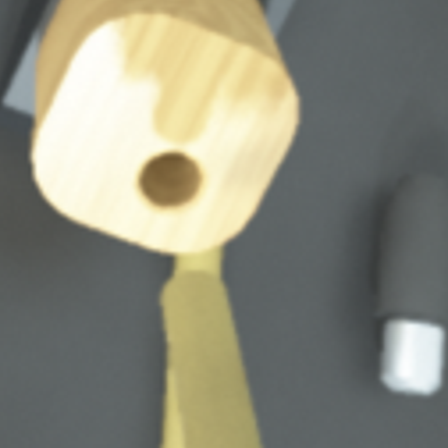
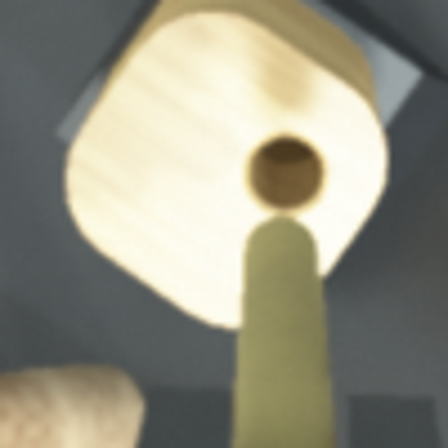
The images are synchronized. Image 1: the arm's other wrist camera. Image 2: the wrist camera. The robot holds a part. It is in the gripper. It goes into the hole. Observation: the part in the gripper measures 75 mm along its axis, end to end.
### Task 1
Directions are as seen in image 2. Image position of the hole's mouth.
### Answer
[285, 174]
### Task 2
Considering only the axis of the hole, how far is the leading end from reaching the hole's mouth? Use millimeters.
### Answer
34 mm
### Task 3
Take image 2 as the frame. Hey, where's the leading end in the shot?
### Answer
[281, 253]
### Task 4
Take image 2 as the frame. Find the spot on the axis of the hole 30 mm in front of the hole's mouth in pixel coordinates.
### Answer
[281, 246]
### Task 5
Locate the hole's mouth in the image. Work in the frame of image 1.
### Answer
[171, 182]
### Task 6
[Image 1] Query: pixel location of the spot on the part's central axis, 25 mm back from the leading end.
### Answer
[216, 415]
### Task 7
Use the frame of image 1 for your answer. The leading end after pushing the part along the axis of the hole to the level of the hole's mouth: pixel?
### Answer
[173, 182]
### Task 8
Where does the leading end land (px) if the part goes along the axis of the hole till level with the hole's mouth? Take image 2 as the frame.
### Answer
[285, 172]
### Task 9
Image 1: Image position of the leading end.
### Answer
[193, 297]
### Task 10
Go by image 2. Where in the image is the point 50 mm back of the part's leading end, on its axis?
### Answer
[284, 438]
